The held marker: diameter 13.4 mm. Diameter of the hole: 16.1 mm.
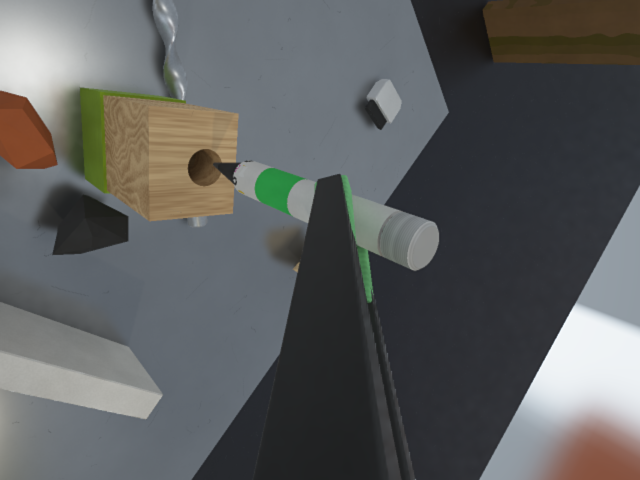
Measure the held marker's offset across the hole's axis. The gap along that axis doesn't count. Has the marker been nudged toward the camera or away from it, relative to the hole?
Away from it

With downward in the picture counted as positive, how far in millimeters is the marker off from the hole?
-2.8 mm
